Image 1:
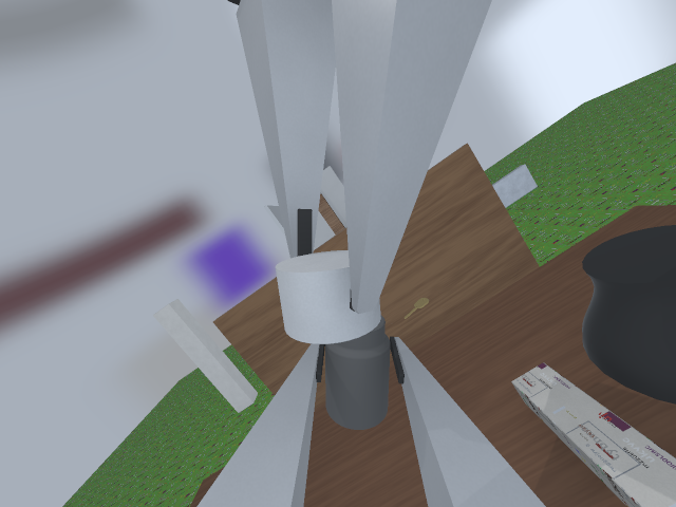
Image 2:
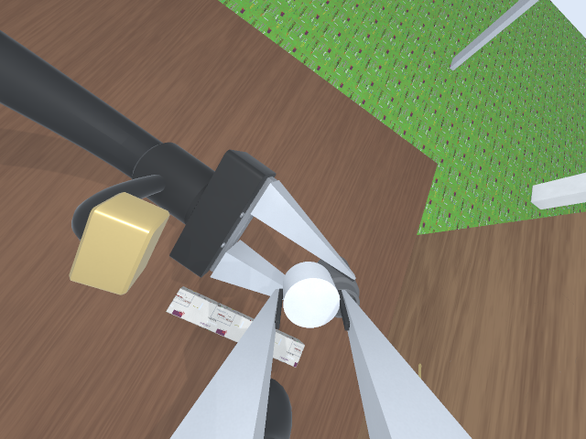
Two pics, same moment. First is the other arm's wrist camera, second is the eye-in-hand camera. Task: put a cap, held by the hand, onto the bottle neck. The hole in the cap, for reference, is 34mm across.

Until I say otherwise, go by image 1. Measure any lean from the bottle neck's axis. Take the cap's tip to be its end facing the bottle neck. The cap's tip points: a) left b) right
b

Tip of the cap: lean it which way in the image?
Left

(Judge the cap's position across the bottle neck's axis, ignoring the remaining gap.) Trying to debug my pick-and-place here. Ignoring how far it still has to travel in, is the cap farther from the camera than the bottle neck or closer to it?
Closer

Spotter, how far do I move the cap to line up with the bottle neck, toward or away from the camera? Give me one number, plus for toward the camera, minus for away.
-48 mm

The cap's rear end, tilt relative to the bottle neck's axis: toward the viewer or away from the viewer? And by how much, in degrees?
1 deg away

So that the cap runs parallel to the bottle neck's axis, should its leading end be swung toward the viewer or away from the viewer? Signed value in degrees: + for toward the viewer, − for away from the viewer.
-1

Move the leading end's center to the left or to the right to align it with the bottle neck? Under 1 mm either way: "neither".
right

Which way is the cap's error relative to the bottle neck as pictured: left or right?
Left
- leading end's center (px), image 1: (332, 319)
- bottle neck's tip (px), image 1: (357, 318)
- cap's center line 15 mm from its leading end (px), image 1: (328, 282)
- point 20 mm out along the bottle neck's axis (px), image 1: (358, 285)
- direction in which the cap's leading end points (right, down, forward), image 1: [0.11, 0.98, 0.17]
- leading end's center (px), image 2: (307, 284)
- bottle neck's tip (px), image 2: (342, 304)
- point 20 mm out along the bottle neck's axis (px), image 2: (346, 321)
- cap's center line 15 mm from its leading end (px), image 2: (310, 295)
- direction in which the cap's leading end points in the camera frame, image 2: [-0.06, -0.25, 0.97]
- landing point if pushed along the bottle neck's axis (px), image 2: (306, 268)
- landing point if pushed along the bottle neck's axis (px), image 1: (333, 370)

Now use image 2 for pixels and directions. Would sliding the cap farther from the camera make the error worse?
No
